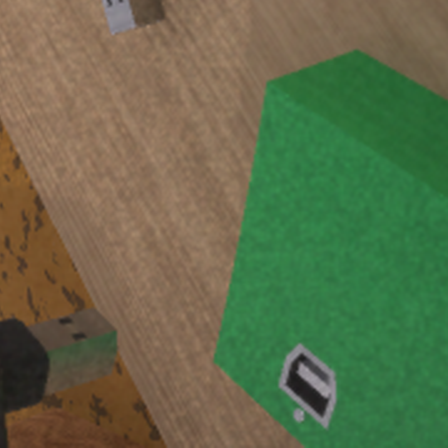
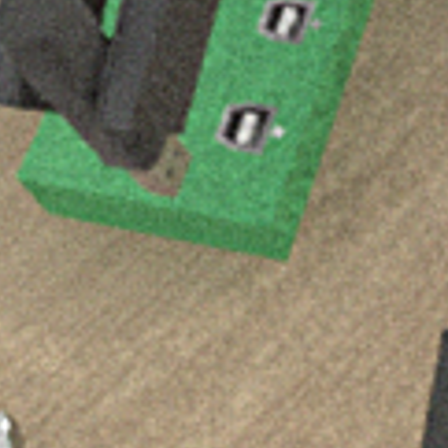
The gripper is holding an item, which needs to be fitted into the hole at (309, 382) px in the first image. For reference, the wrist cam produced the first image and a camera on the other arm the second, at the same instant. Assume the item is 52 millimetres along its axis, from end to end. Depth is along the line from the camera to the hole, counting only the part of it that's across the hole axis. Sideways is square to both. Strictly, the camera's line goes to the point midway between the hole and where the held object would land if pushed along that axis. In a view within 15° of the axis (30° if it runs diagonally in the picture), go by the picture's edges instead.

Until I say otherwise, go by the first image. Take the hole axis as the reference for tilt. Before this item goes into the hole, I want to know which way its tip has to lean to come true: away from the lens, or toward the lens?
Toward the lens

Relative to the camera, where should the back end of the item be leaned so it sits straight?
Away from the camera

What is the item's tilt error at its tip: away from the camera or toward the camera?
The tip is off by 4° away from the camera.

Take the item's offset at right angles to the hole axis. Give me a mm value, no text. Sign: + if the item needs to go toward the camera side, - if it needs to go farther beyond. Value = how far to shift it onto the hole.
10.6

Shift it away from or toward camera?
Toward

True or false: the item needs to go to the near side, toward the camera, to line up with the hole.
True

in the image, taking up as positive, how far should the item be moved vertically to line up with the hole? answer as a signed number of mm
-18.6 mm

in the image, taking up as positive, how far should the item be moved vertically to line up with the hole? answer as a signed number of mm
-18.6 mm

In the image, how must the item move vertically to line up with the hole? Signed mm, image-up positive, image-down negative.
-18.6 mm

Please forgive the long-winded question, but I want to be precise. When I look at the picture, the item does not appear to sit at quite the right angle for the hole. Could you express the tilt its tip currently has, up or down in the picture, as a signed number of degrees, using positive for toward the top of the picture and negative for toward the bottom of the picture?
-4°

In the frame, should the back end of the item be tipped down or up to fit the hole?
down
